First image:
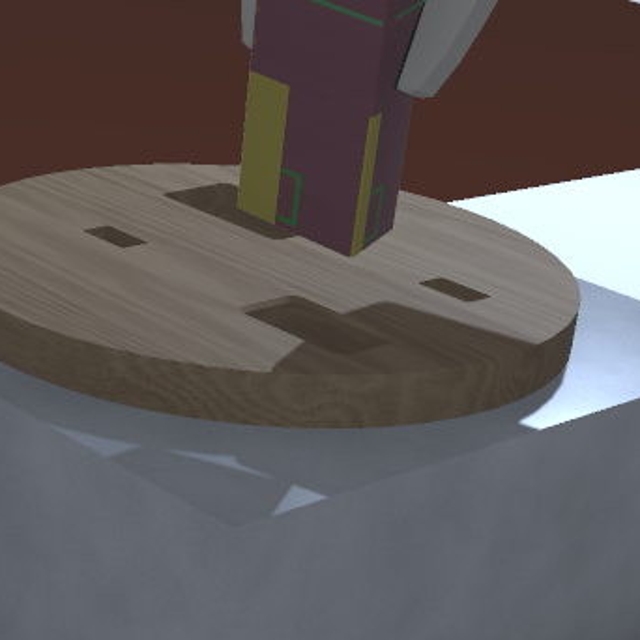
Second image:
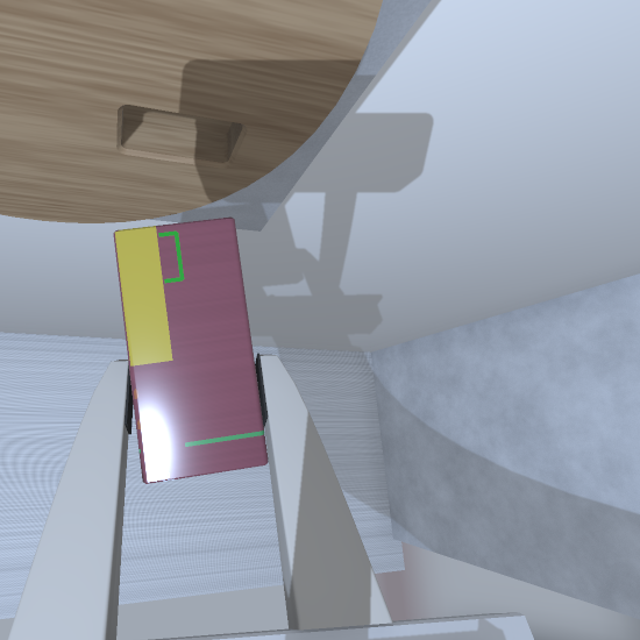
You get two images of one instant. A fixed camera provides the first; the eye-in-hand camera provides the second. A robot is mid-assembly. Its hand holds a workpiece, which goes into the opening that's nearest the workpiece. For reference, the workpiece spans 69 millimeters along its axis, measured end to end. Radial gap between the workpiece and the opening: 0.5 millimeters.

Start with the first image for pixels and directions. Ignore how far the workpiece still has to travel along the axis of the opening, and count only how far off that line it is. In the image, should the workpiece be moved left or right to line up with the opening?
Right
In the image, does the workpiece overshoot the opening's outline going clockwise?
No.
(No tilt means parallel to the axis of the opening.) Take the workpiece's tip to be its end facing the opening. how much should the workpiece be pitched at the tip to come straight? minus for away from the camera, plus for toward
+15°
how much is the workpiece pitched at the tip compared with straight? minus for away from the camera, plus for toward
-15°
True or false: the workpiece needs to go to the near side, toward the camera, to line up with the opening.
False
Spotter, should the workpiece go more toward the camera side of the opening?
No
